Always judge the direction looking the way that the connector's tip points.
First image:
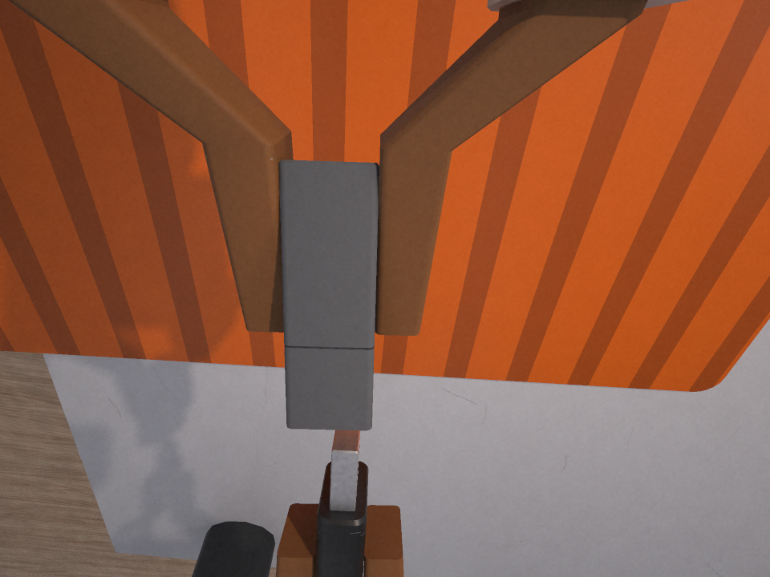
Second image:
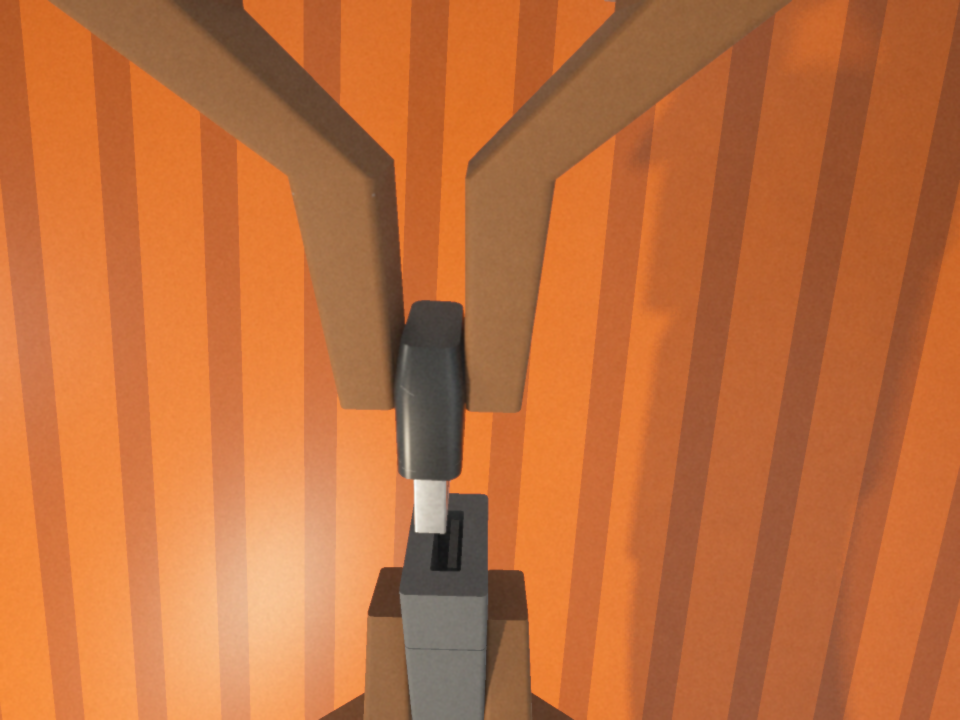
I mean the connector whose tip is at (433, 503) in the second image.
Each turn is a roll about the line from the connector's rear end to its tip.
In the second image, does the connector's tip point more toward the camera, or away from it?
away
